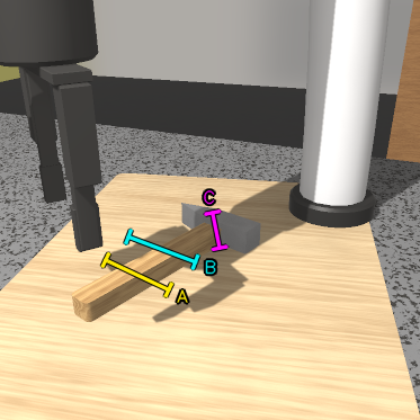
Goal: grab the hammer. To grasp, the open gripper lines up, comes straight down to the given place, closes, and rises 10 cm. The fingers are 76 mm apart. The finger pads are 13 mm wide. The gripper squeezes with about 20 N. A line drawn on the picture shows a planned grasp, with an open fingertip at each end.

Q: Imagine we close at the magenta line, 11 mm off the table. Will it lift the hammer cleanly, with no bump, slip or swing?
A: Yes.
